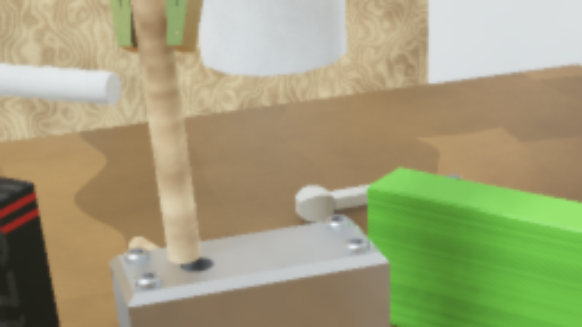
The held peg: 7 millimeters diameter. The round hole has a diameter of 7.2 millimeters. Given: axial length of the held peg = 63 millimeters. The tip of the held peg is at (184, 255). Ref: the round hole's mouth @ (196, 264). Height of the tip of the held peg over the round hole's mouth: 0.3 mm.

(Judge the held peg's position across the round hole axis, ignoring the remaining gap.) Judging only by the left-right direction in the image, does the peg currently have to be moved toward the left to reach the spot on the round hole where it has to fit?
No

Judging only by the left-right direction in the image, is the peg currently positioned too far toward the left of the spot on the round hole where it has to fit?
Yes
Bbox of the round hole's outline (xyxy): [179, 257, 213, 271]
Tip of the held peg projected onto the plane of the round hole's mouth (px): (185, 257)

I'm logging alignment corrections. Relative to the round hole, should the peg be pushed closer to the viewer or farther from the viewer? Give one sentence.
It should be pushed closer to the viewer.

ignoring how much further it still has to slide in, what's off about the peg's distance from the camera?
it's too far
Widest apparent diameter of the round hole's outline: 34 px
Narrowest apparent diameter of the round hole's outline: 14 px
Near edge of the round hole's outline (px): (197, 271)
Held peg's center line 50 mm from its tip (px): (151, 16)
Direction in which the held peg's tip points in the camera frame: [0.06, 0.80, 0.60]
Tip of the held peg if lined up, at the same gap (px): (196, 263)
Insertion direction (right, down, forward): [0.05, 0.83, 0.56]
